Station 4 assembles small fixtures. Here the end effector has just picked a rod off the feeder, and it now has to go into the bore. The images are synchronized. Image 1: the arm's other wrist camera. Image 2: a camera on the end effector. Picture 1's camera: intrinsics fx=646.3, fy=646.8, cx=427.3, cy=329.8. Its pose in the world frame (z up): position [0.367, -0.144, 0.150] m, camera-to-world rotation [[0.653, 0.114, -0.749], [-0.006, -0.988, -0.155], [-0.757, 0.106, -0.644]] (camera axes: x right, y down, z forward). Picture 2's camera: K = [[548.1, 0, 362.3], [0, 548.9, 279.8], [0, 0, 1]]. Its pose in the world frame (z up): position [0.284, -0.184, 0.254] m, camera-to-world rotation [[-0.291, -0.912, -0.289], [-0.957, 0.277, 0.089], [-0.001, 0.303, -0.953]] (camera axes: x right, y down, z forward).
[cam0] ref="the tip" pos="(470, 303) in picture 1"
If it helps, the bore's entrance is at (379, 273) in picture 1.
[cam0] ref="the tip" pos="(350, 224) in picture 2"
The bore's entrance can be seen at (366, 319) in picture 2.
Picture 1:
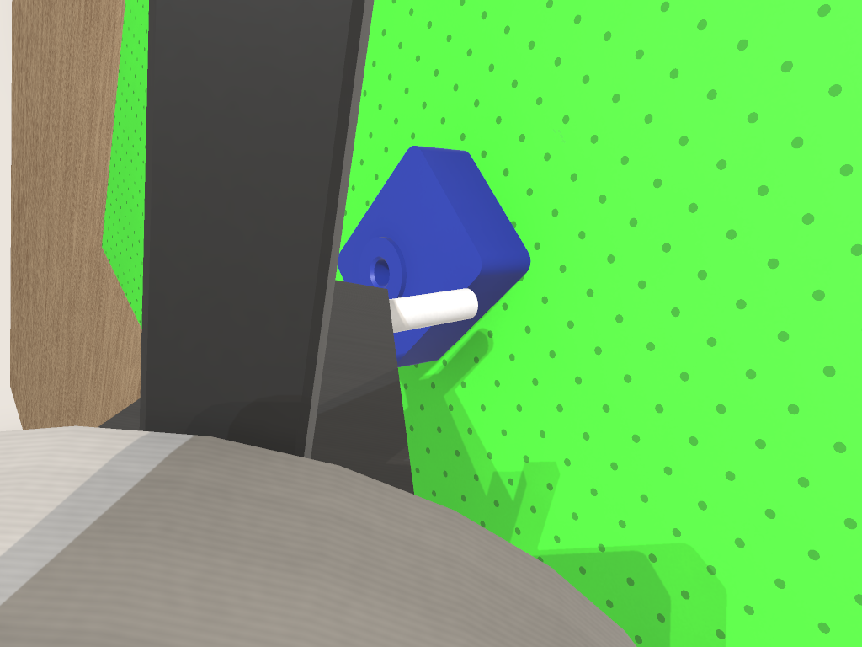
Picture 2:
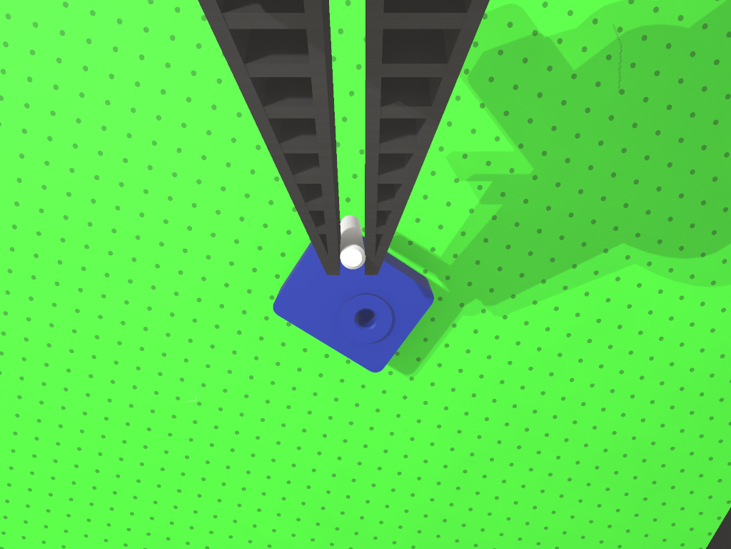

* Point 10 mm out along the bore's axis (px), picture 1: (354, 274)
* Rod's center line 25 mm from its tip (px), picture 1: (399, 314)
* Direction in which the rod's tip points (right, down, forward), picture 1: [0.76, -0.14, 0.63]
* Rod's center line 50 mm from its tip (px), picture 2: (352, 254)
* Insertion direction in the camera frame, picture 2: [0.00, -0.30, 0.95]
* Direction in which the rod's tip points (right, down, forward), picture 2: [-0.04, -0.30, 0.95]
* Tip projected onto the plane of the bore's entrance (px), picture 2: (350, 223)
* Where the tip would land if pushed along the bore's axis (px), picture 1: (473, 302)
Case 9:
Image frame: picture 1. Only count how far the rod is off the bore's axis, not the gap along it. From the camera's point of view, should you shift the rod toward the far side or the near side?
The far side
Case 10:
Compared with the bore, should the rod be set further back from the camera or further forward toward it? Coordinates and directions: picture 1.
Further back
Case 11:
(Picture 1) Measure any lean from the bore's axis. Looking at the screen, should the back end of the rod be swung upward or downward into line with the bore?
upward
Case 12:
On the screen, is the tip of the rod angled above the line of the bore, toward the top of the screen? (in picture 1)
Yes
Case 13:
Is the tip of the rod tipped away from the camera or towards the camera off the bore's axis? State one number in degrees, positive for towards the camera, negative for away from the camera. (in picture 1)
1
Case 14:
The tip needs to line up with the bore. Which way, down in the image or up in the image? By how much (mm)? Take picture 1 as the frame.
Up, 11 mm
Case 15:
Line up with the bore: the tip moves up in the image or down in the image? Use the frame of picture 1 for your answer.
Up
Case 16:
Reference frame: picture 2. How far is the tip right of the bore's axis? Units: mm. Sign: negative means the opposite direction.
-8
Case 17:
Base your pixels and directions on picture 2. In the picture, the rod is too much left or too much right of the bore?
Too much left
